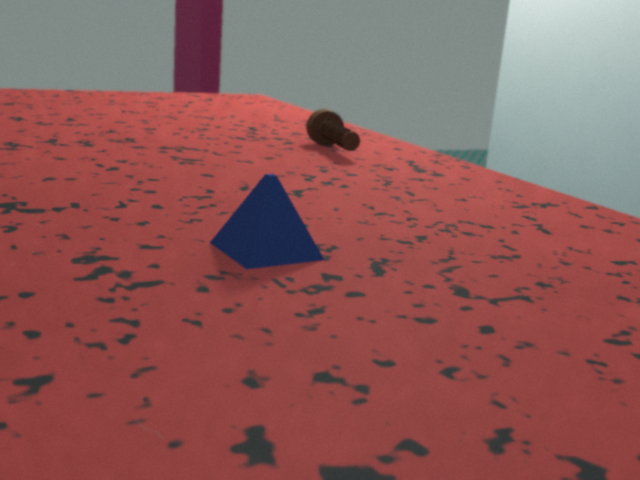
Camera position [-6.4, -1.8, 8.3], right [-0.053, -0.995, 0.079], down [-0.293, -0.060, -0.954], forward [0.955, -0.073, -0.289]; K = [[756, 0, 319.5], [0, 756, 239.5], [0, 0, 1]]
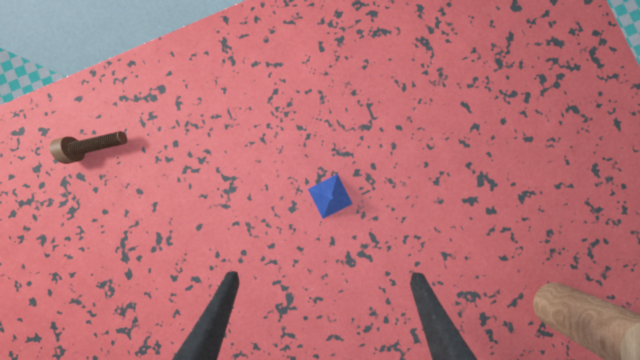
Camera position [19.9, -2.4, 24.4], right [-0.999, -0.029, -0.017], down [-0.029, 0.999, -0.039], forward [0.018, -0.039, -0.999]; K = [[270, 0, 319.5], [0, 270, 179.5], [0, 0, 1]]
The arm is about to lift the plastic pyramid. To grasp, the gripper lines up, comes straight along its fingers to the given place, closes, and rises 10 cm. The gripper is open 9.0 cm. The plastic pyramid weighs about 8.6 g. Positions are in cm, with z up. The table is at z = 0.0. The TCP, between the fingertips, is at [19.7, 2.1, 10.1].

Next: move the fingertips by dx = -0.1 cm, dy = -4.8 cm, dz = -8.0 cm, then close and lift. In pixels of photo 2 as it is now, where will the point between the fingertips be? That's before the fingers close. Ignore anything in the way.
[327, 187]

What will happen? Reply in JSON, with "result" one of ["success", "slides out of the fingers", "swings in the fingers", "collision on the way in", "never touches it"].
{"result": "slides out of the fingers"}
